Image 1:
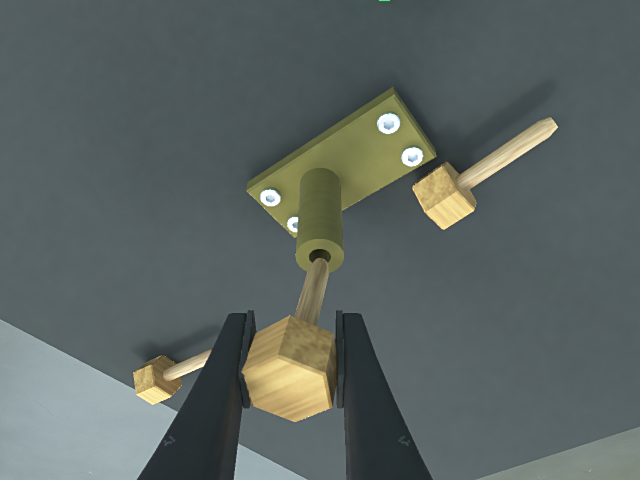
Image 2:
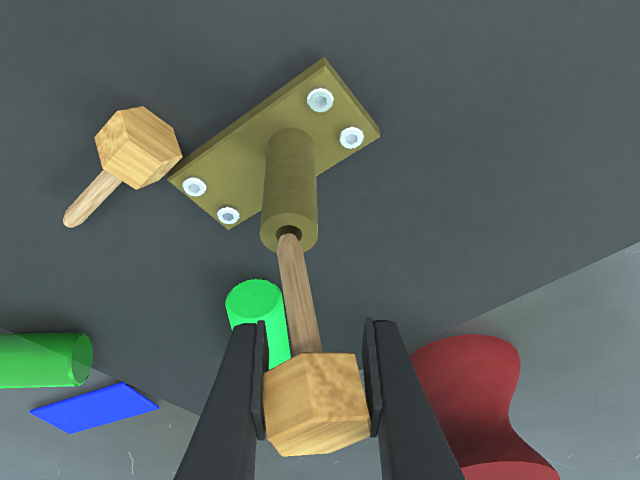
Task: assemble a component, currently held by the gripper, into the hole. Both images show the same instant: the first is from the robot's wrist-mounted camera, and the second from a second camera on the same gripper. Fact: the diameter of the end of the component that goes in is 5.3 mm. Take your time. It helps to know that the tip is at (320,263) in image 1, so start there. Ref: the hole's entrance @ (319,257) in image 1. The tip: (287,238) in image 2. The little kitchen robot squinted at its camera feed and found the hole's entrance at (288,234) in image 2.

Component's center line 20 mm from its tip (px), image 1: (306,315)
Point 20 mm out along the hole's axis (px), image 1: (319,316)
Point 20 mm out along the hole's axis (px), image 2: (286,309)
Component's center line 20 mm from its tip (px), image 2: (302,321)
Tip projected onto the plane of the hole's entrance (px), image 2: (287,232)
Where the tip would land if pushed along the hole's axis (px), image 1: (320,258)
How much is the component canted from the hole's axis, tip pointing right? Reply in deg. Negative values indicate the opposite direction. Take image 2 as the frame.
-9
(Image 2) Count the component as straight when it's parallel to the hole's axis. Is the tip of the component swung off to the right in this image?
No.
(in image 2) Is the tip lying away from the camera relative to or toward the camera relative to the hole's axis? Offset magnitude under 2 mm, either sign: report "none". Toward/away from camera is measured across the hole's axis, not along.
none
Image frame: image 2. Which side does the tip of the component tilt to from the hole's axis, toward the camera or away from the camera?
Toward
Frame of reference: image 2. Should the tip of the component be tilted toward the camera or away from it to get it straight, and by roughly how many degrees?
Away from the camera, 7°
